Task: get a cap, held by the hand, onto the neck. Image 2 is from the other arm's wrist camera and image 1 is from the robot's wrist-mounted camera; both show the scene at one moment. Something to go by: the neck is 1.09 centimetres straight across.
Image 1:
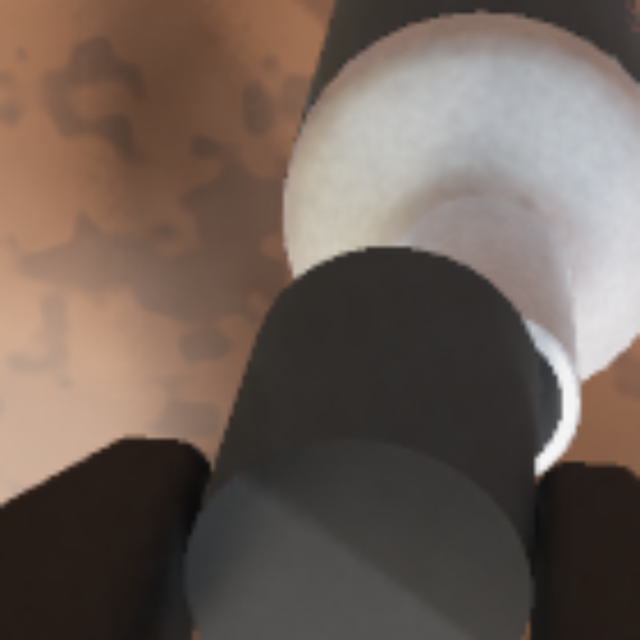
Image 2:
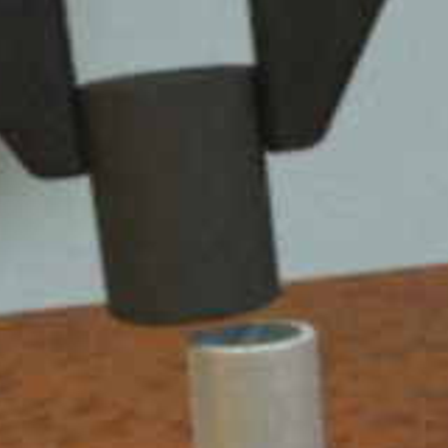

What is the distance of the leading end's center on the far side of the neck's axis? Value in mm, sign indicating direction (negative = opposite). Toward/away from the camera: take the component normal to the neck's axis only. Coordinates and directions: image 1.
-2.5
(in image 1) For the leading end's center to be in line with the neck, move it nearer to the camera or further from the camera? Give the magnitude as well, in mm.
further, 2.5 mm
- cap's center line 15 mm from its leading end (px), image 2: (173, 126)
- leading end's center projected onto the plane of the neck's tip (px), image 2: (197, 332)
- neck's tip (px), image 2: (250, 334)
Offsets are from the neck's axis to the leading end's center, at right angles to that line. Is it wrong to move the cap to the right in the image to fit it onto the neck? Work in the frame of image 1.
No
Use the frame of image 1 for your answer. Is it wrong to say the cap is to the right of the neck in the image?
Yes
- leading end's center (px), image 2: (194, 303)
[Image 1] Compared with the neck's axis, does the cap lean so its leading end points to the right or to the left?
right
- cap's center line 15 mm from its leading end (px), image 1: (367, 537)
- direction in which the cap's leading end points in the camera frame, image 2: [0.10, 0.97, 0.23]
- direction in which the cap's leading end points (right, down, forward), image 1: [0.04, -0.53, 0.85]
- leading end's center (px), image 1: (396, 377)
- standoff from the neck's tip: 2.5 mm
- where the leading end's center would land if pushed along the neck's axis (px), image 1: (399, 355)
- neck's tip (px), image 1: (479, 404)
